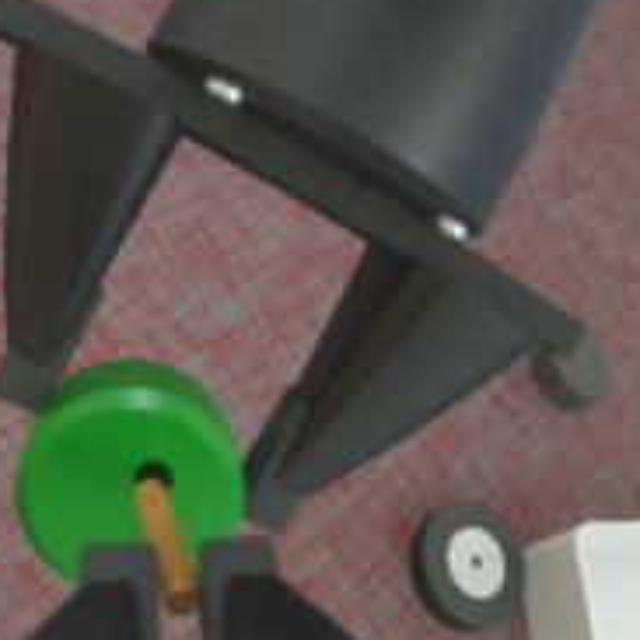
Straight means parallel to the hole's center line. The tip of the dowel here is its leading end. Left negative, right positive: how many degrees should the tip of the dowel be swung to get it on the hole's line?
7°
